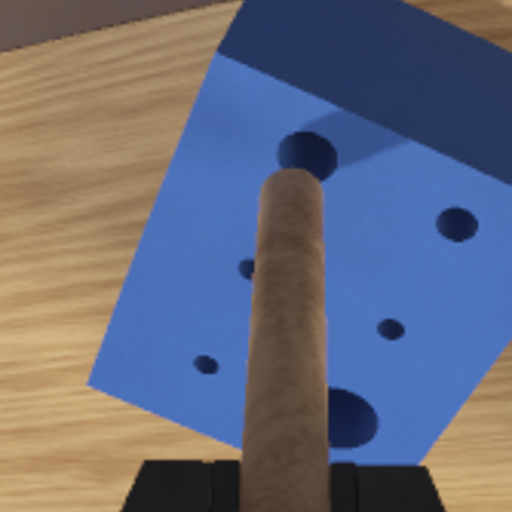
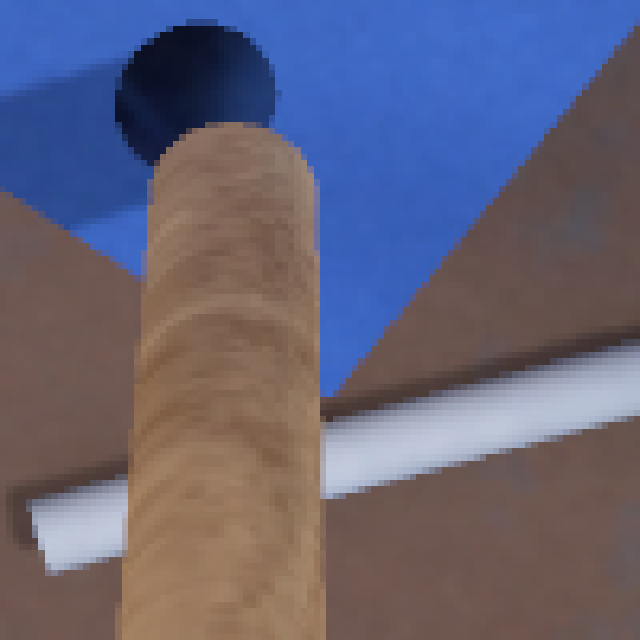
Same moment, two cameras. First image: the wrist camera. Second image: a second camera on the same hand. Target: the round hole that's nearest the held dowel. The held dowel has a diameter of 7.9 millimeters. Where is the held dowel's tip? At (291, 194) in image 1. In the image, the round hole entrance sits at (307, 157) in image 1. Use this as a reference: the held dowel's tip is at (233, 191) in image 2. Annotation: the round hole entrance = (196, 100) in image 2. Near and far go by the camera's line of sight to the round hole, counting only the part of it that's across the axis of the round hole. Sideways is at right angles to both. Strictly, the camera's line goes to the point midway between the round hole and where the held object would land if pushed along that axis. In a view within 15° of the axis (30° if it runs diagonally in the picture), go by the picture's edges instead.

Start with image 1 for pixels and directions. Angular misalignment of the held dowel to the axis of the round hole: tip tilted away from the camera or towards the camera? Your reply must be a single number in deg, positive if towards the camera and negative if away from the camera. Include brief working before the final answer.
Tip at (291, 194)
50 mm back along its center line: (285, 454)
If it were straight, that would be at (184, 502)
The difference has a component of 65.3 px towards the camera
At about 6.77 px/mm, that's 65.3 / 6.77 = 9.6 mm
Its back end leans asin(9.6 / 50) = 11° that way, so its tip points away from the camera
So: -11
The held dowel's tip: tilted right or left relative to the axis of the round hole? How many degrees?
Left, 8°
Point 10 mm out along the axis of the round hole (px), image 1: (291, 202)
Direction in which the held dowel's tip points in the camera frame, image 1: [-0.07, -0.57, 0.82]
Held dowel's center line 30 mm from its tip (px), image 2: (224, 552)
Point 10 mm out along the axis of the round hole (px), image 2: (240, 179)
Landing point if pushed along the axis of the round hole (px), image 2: (192, 116)
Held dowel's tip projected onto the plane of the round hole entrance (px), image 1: (306, 152)
